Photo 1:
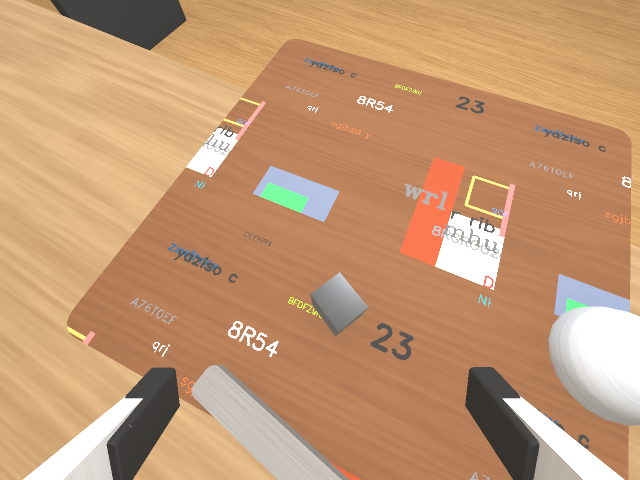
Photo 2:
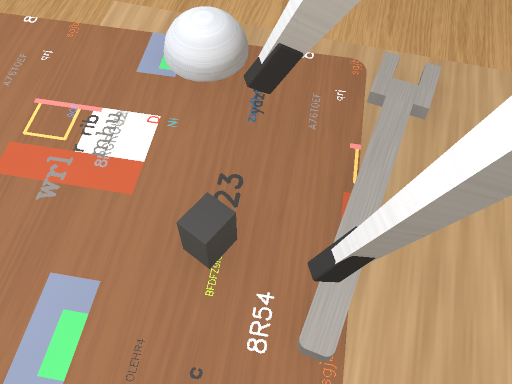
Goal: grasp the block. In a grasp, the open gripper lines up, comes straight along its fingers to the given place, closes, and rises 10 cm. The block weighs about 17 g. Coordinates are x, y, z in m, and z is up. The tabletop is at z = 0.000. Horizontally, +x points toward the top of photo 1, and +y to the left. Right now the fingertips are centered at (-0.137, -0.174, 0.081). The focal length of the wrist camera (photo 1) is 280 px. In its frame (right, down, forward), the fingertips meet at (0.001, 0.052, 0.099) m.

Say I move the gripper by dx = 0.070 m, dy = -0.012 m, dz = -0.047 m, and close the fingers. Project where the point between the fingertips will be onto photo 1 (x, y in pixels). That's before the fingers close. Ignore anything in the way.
(341, 250)

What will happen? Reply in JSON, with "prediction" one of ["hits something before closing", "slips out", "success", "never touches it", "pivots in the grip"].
{"prediction": "never touches it"}

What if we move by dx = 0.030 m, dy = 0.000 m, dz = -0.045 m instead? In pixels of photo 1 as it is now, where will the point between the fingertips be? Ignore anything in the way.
(321, 319)

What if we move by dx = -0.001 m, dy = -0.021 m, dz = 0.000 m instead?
(382, 389)

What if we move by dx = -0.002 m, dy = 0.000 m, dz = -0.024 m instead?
(322, 387)

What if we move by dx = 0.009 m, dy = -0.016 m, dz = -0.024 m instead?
(357, 360)

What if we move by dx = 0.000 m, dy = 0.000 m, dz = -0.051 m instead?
(322, 379)
